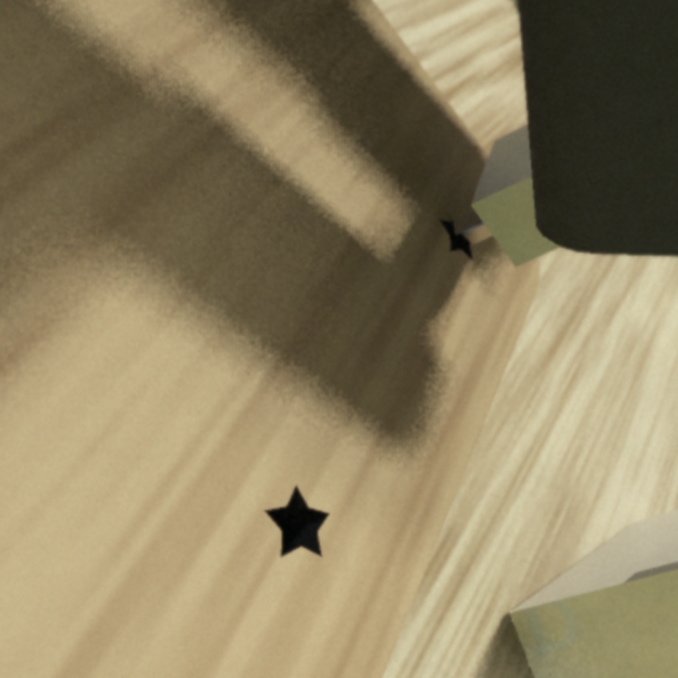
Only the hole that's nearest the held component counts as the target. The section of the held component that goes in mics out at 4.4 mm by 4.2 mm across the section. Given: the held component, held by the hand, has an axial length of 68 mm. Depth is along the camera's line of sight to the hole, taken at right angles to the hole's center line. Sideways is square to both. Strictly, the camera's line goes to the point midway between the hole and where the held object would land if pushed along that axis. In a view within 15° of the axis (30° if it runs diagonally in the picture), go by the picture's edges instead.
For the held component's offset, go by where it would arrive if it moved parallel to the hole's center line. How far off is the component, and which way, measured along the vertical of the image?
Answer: 1.0 mm toward the top
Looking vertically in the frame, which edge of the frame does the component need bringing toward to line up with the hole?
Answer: The bottom edge
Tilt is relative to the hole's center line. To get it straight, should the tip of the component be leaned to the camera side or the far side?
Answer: Lean it 7.5° to the far side.
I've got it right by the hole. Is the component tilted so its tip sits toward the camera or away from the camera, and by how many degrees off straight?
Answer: Tip toward the camera, 7.5°
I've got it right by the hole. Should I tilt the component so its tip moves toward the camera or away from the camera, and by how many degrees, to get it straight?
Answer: Tip away from the camera, 7.5°
